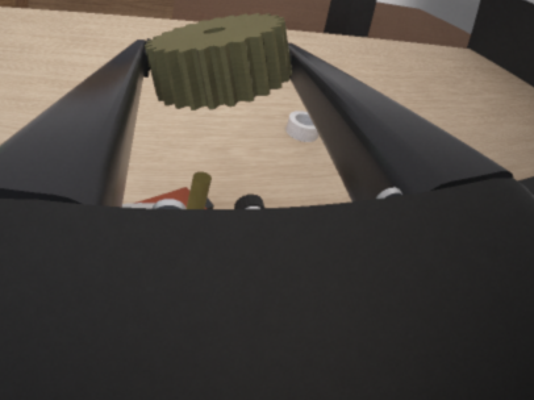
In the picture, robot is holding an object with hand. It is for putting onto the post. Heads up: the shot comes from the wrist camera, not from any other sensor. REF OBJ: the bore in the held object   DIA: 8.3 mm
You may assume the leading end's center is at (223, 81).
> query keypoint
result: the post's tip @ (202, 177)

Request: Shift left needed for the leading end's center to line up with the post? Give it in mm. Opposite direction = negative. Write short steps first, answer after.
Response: Leading end at (223, 81), post at (202, 177)
Gap along the axis ≈ 42.8 mm
Pushed straight on, it lands at (204, 172)
Its miss has a component of 1.1 px right
Scale that way ≈ 2.41 px/mm
Offset = 1.1 / 2.41 = 0.5 mm
So: 0.5
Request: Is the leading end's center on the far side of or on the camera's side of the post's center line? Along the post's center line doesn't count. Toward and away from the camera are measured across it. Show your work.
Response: Leading end at (223, 81), post at (202, 177)
Gap along the axis ≈ 42.8 mm
Pushed straight on, it lands at (204, 172)
Its miss has a component of 5.6 px away from the camera
Scale that way ≈ 1.47 px/mm
Offset = 5.6 / 1.47 = 3.8 mm
So: Far side
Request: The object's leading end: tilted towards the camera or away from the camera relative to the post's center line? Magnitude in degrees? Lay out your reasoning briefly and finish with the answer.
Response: Leading end at (223, 81)
10 mm back along its center line: (219, 55)
If it were straight, that would be at (228, 56)
The difference has a component of 0.7 px away from the camera
At about 0.98 px/mm, that's 0.7 / 0.98 = 0.7 mm
Its back end leans asin(0.7 / 10) = 4° that way, so its leading end points towards the camera
So: Towards, 4°
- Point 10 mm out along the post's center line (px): (206, 158)
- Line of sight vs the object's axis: 71°
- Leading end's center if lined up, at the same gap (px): (221, 85)
